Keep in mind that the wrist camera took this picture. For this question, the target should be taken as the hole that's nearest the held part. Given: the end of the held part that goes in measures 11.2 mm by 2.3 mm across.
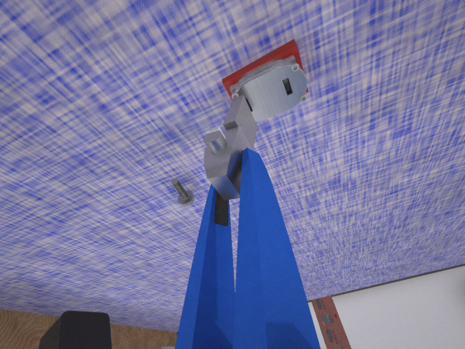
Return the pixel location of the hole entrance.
(247, 105)

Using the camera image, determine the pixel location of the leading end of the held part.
(247, 106)

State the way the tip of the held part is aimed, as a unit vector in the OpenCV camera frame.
[0.18, -0.72, 0.67]

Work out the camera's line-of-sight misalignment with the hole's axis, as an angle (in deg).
33

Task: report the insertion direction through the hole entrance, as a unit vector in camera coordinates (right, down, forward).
[-0.06, -0.76, 0.65]

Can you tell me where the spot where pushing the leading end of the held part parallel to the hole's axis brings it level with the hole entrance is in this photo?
(247, 105)

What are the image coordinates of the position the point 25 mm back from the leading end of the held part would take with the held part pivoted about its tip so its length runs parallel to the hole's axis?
(251, 127)

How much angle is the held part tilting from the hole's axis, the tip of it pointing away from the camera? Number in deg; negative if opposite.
6

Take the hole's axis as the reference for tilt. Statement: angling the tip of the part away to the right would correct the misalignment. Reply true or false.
false

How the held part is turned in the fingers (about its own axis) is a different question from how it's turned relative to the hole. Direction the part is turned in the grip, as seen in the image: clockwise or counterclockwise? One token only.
clockwise

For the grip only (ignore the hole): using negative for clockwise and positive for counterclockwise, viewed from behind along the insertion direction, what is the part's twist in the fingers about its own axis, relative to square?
-28°

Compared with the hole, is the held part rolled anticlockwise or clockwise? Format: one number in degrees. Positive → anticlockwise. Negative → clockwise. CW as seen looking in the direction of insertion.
0

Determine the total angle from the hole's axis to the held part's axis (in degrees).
14
